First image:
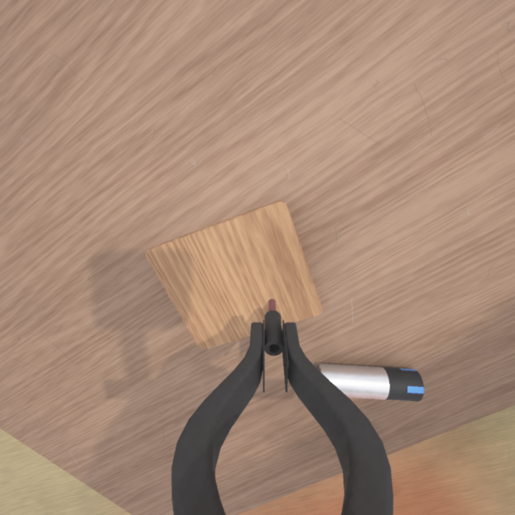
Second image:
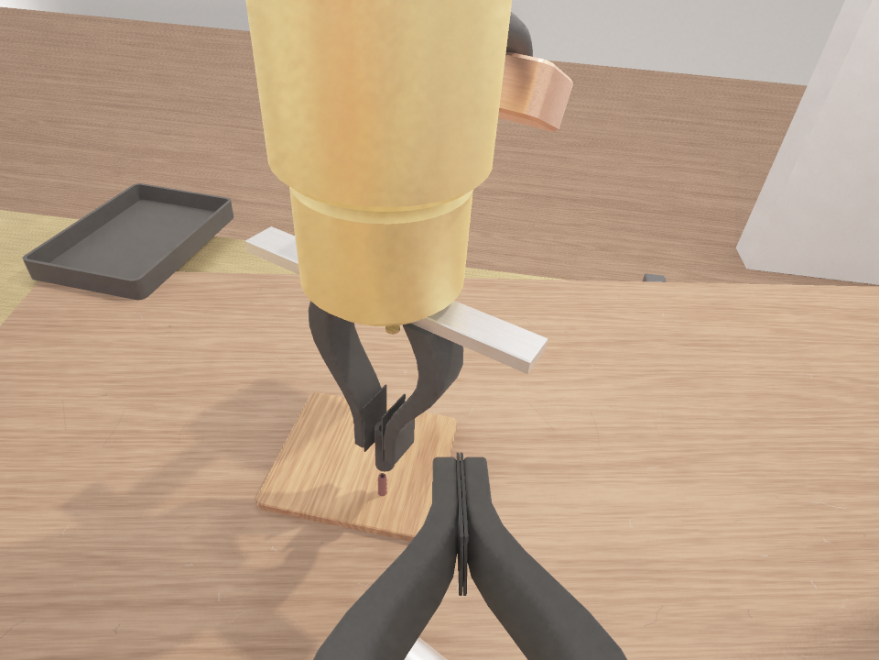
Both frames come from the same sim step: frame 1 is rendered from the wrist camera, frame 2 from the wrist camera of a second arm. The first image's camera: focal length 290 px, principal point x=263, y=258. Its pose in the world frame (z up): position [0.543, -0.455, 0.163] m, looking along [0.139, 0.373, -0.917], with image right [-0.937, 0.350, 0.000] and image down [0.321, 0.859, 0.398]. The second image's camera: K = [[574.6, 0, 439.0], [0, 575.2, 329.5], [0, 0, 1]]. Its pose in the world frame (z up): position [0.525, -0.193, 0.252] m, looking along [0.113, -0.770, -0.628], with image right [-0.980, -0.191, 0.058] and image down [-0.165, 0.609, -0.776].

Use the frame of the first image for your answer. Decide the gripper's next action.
Shift the held item 2.4 mm away from the camera. Then slide it straight on.
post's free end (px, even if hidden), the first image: x=272, y=313
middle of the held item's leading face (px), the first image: x=272, y=316
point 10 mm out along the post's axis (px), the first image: x=273, y=324
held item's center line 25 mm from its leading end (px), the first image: x=273, y=346
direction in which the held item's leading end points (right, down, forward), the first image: [0.01, -0.40, 0.92]
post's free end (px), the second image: x=382, y=476
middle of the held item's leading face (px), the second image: x=385, y=464
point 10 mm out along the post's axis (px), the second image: x=382, y=463
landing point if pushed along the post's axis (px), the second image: x=385, y=472
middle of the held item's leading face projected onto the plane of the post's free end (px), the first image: x=272, y=310

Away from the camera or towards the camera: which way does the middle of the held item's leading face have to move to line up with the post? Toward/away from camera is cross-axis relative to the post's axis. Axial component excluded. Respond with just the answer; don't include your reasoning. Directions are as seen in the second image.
towards

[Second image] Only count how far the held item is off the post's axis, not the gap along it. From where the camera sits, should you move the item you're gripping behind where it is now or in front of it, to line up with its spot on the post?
In front

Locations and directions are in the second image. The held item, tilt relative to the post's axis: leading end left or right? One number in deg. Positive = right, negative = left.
+1

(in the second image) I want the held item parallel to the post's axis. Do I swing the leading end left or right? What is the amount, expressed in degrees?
left, 1 deg
